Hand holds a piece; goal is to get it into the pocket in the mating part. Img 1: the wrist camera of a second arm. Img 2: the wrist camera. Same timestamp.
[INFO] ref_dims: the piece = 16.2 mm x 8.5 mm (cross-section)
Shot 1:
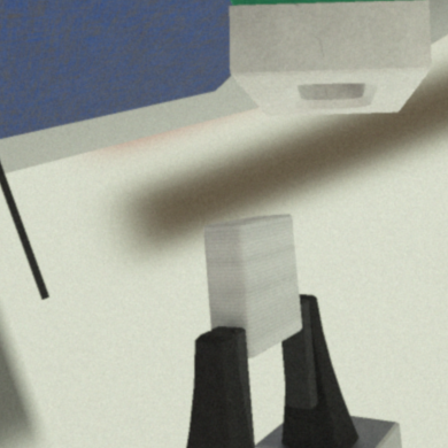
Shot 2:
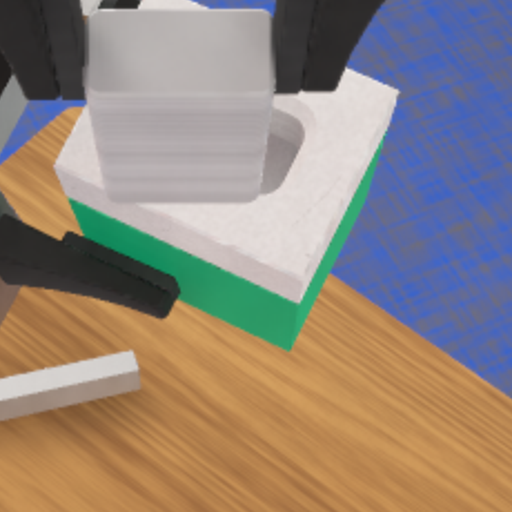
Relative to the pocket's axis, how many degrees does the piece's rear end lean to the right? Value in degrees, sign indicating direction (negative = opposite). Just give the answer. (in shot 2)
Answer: 3
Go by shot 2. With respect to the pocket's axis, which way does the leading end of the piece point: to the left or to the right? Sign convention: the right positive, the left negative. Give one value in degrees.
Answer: -3
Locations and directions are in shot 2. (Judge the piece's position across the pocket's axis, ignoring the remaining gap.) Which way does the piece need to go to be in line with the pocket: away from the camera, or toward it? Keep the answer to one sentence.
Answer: It needs to go away from the camera.
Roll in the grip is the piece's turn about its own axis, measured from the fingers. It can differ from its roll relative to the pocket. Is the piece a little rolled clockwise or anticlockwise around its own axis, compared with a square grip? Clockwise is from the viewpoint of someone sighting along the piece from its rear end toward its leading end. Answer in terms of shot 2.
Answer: Clockwise
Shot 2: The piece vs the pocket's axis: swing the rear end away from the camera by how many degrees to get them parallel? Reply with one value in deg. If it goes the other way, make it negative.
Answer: -3
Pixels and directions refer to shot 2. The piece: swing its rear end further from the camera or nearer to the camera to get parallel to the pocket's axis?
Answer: Nearer
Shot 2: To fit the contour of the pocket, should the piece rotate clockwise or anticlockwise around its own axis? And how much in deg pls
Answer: 27° clockwise
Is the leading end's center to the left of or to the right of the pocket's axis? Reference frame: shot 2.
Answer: Left
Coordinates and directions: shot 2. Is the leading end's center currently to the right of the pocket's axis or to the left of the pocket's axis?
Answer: Left
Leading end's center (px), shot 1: [250, 219]
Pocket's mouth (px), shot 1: [331, 97]
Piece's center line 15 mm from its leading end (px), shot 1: [257, 306]
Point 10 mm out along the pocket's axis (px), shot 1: [333, 155]
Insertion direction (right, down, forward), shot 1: [-0.03, -1.00, 0.09]
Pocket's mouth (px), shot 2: [225, 127]
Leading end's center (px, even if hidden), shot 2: [182, 167]
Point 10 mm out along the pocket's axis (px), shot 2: [223, 87]
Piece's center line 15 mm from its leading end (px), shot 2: [180, 88]
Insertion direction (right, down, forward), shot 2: [0.06, 0.13, 0.99]
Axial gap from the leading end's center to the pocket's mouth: 20.3 mm
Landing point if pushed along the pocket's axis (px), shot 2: [191, 236]
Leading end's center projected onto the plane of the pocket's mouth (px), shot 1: [248, 103]
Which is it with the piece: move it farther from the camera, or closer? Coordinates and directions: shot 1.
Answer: Move it closer to the camera, 3.9 mm.
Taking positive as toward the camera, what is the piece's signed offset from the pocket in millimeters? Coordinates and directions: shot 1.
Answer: -3.9 mm
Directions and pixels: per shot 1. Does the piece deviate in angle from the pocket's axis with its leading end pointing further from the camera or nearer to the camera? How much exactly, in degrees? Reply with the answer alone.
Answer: 1° nearer
